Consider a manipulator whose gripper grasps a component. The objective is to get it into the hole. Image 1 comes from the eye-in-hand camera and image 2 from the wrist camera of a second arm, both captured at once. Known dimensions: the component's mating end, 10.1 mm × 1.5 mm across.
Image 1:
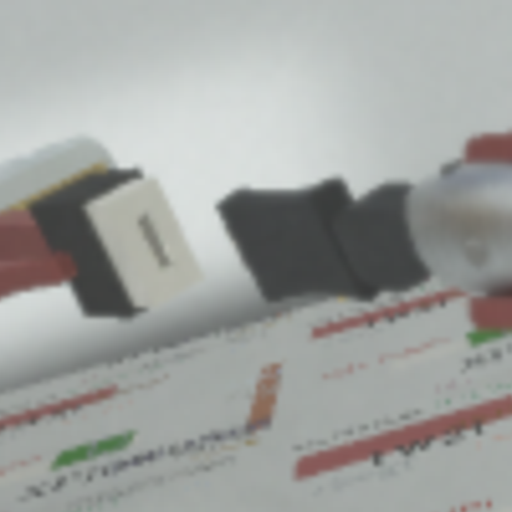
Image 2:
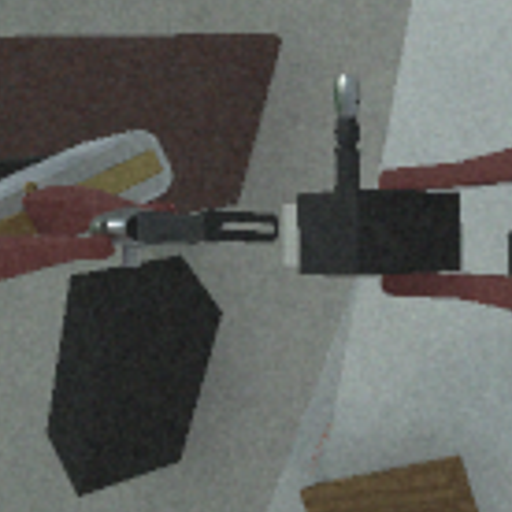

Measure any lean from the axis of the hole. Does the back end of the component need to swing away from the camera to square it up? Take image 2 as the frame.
Yes
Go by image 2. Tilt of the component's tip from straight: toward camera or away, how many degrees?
Away, 2°
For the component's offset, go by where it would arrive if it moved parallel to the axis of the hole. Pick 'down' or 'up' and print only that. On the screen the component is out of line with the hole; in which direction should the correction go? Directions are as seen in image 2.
down
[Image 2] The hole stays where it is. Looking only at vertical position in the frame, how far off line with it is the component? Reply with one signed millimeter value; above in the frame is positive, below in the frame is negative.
+2 mm
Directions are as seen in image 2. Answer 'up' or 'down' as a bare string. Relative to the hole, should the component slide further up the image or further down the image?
down
